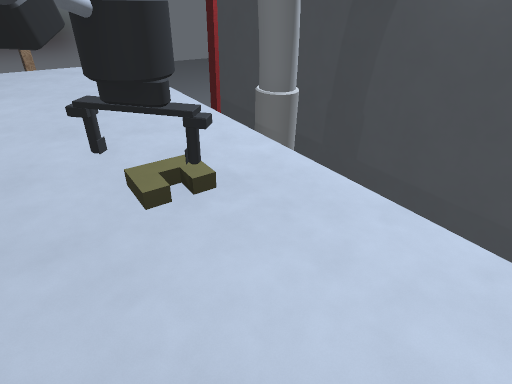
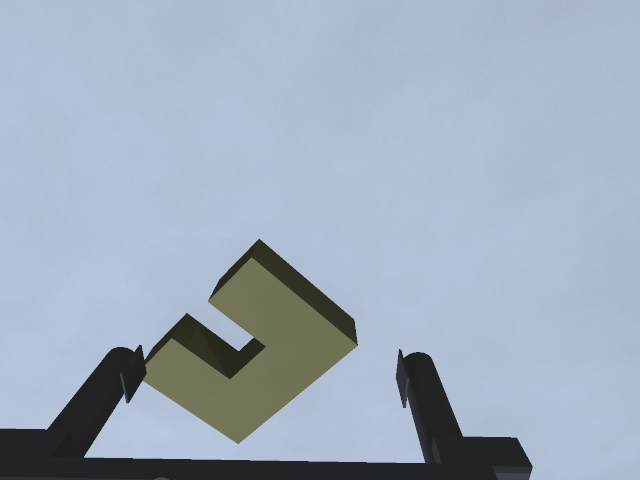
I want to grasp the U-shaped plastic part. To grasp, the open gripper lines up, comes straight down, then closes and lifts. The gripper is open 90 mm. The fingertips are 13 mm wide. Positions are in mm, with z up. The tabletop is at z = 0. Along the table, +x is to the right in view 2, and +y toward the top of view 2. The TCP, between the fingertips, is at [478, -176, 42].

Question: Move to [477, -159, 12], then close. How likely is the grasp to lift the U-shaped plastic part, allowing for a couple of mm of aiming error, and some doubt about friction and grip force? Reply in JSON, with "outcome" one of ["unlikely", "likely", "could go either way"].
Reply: {"outcome": "could go either way"}
